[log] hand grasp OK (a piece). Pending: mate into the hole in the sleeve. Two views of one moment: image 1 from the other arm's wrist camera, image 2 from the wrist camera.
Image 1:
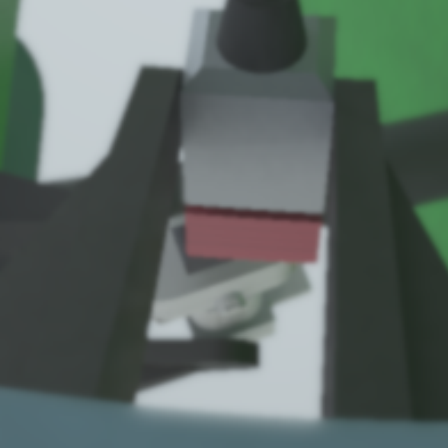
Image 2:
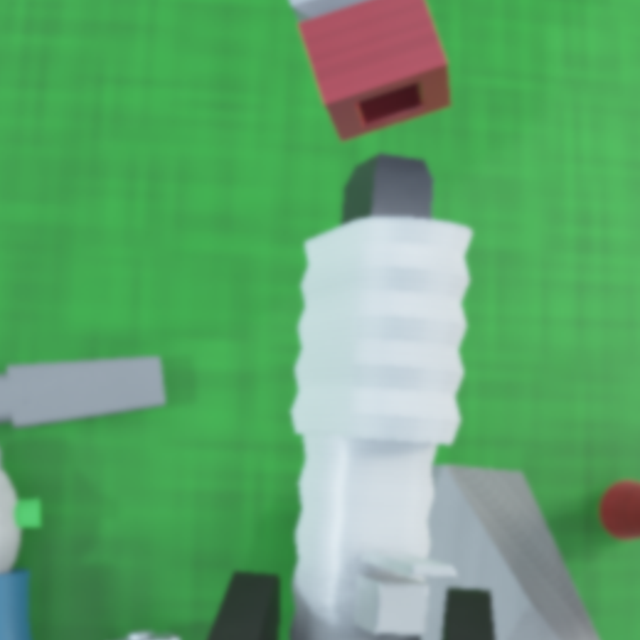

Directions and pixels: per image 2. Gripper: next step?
Swing the piece's back end 22 degrees right, pivoting on its tip. Turn it 24 degrees counterclockwise, as seen from its back end. Shift the piece 1 mm right and 4 mm away from the camera. Then slide it straight in.
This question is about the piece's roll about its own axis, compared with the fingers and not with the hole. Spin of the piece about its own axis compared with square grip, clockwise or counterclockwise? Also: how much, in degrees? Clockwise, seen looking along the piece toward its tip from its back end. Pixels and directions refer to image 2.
clockwise, 22 degrees
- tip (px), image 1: (209, 233)
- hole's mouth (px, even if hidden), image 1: (256, 218)
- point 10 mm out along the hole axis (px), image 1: (254, 276)
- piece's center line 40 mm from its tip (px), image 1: (223, 301)
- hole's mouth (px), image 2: (391, 105)
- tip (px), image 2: (389, 162)
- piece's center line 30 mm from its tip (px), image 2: (358, 585)
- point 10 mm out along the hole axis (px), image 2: (432, 228)
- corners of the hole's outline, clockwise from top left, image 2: (357, 102), (418, 82), (423, 107), (365, 126)
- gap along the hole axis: 5 mm
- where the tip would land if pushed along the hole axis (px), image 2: (366, 95)
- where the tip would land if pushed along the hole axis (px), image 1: (208, 202)
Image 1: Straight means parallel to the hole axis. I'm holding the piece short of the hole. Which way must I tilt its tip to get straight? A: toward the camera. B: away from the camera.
B
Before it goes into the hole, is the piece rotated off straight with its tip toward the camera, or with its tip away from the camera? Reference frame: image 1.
It's rotated with its tip toward the camera.
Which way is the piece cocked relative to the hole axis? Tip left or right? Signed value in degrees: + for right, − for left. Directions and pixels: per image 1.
-2
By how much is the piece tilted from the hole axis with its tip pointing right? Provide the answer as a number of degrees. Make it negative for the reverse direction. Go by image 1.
-2
